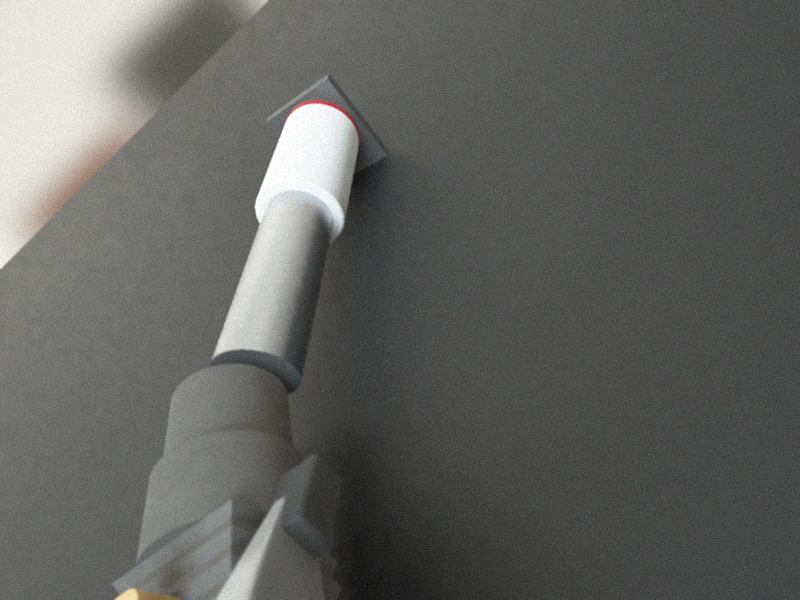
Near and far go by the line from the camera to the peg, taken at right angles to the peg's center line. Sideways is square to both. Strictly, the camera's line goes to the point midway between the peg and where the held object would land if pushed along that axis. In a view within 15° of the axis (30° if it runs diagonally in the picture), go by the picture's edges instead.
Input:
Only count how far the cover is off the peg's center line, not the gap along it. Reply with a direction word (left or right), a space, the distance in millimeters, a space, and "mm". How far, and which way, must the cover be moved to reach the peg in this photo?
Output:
right 3.9 mm

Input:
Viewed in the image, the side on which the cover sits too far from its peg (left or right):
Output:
Left

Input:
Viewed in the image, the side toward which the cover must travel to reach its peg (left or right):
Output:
Right

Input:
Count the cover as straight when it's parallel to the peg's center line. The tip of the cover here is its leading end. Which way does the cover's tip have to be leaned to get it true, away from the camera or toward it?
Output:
Toward

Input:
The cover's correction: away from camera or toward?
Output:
Toward the camera.

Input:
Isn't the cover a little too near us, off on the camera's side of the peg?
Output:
No

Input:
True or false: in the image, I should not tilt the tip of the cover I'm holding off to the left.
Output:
True
